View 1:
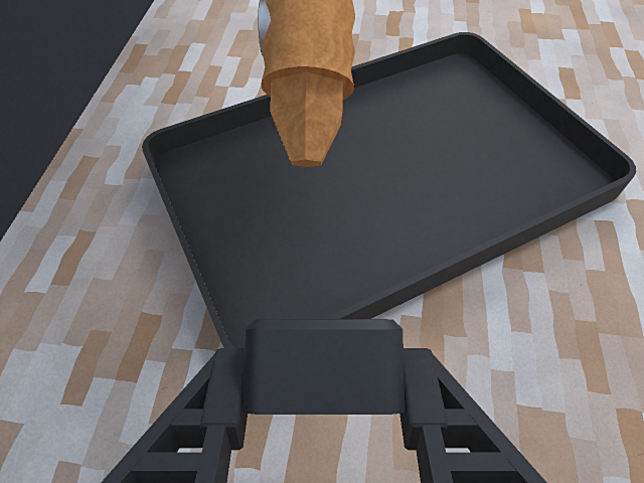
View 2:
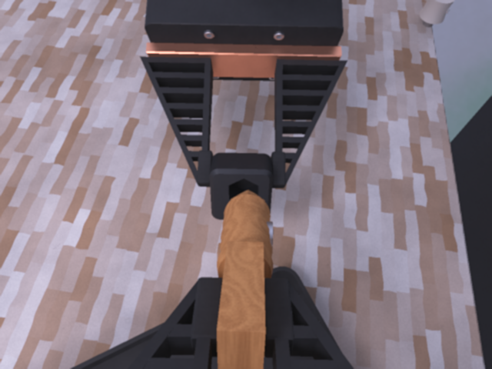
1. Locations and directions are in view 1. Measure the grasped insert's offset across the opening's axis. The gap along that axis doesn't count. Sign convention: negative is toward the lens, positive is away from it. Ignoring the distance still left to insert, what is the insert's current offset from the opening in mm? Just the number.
-18

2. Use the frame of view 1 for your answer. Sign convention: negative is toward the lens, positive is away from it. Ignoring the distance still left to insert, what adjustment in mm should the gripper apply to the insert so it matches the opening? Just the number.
18

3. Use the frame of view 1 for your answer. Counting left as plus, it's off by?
2 mm

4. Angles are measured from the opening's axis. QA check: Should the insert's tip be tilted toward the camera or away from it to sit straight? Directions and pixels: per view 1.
The tip should be tilted 6° toward the camera.
